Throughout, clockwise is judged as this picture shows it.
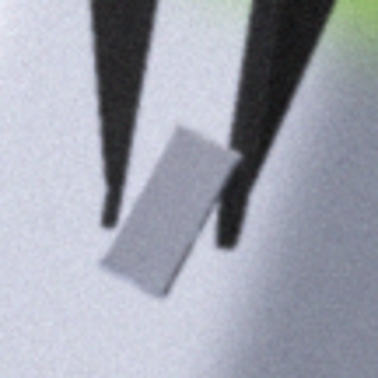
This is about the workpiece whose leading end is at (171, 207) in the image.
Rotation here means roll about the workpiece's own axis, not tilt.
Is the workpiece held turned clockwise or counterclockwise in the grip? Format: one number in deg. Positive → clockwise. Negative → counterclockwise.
+18.6
